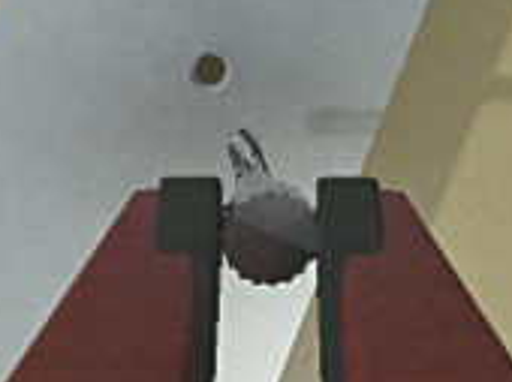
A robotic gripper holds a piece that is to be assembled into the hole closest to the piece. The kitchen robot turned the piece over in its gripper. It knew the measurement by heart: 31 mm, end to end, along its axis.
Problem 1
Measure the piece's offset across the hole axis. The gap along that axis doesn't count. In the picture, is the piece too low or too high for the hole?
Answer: It's too low in the picture.

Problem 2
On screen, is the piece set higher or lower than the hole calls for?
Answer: lower

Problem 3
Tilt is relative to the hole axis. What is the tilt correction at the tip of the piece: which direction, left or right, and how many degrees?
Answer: Right, 6°

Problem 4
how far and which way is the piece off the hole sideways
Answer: 4.4 mm right

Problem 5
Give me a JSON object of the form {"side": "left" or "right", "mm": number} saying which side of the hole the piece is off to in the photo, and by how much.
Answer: {"side": "right", "mm": 4.4}

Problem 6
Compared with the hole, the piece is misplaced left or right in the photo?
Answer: Right
